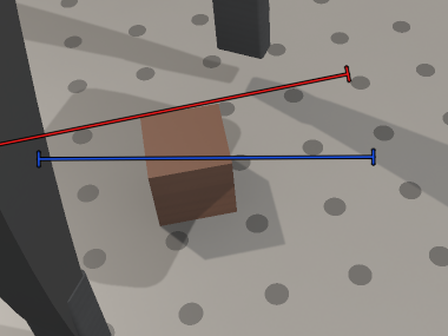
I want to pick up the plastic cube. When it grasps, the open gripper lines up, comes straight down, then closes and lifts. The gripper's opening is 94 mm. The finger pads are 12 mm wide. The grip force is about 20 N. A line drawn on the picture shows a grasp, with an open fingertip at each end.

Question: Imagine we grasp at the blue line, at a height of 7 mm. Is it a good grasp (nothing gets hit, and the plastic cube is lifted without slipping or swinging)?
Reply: Yes.
